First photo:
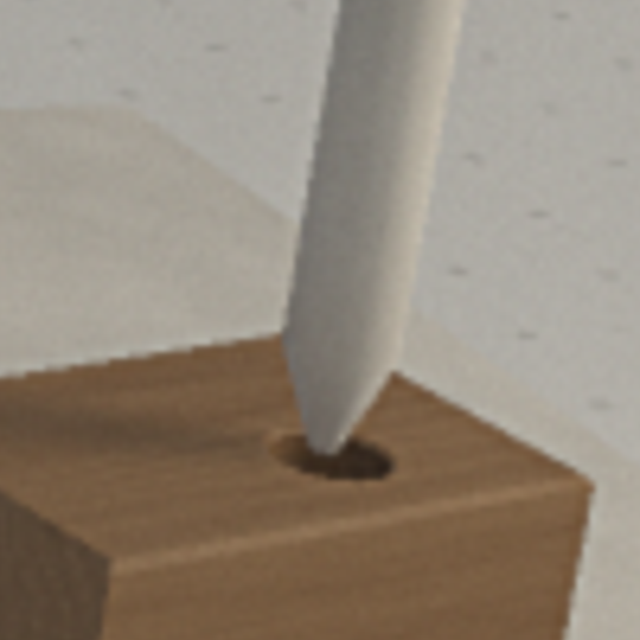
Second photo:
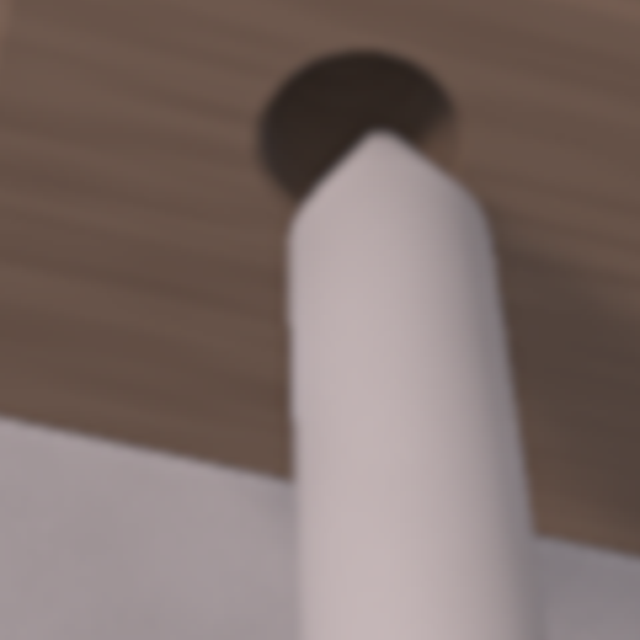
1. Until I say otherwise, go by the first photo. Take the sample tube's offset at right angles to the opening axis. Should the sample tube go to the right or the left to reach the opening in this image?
The right
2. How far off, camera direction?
1.3 mm too close to the camera.
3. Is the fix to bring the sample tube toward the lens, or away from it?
Away from the lens, 1.3 mm.
